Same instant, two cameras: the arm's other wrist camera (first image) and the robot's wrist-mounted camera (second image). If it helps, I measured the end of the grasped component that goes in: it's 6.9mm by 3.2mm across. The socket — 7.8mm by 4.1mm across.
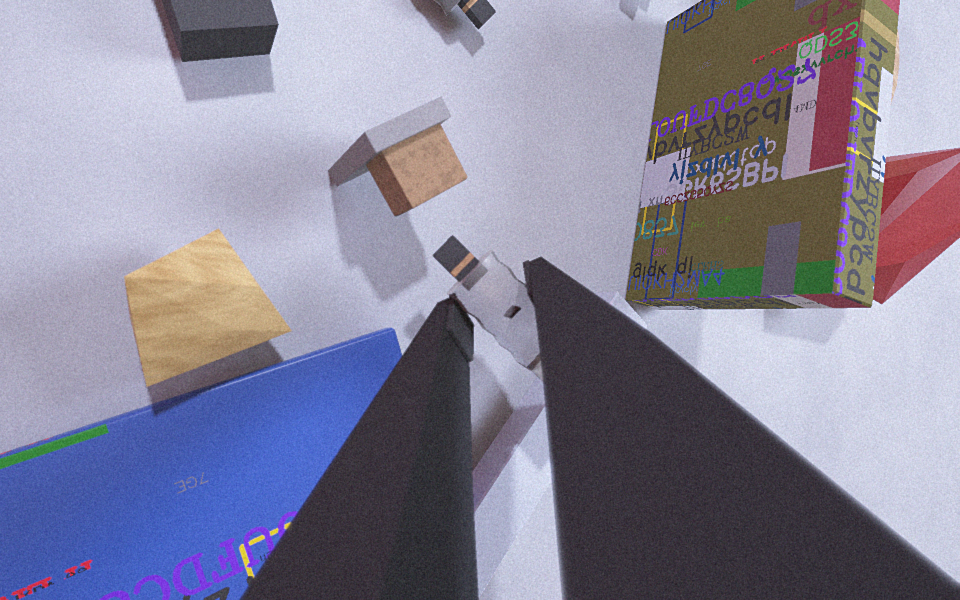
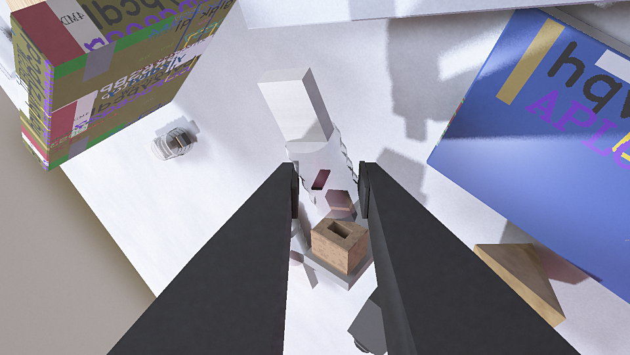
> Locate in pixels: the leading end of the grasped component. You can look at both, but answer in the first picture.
x=442, y=245

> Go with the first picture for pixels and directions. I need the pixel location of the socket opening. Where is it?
x=431, y=198

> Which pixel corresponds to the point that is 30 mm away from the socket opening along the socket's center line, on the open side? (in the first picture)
x=488, y=304

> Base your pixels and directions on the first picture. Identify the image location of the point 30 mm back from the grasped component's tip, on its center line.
x=528, y=330

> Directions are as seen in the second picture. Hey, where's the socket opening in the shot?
x=339, y=229

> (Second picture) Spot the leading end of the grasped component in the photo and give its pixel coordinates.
x=346, y=217

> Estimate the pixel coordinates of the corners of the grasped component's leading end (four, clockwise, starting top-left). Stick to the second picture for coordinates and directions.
x=339, y=213, x=357, y=214, x=354, y=222, x=336, y=220

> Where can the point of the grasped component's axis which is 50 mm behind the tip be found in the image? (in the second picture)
x=293, y=97

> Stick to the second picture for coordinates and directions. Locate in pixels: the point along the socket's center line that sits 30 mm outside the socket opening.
x=340, y=167

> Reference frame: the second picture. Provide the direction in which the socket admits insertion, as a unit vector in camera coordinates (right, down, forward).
[0.03, 0.72, 0.69]

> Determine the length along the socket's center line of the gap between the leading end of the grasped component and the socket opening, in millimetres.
11 mm

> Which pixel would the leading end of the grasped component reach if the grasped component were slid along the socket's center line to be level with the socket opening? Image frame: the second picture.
x=346, y=238

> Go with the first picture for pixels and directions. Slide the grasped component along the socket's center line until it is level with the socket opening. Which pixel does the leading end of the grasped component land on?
x=420, y=204

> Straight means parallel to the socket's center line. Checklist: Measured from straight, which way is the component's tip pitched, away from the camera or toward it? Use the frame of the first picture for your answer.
The tip is pitched 4° away from the camera.

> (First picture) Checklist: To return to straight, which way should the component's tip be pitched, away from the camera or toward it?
The tip should be pitched 4° toward the camera.

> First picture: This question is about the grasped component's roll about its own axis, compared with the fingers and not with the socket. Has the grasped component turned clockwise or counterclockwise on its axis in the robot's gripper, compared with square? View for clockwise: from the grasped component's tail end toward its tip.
Clockwise

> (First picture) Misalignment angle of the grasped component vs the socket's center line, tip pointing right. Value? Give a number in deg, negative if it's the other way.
-17

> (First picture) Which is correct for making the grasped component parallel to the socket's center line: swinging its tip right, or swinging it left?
Right

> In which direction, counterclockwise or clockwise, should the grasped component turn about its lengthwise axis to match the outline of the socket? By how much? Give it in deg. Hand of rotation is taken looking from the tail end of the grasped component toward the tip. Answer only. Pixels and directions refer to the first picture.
Clockwise, 16°

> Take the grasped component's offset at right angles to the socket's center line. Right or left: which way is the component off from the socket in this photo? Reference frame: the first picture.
It's off to the left.

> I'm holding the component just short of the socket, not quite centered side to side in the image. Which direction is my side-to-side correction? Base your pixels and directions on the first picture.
Rightward.

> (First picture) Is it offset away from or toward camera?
Toward

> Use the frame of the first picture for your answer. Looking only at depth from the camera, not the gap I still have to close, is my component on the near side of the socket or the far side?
It's on the near side.
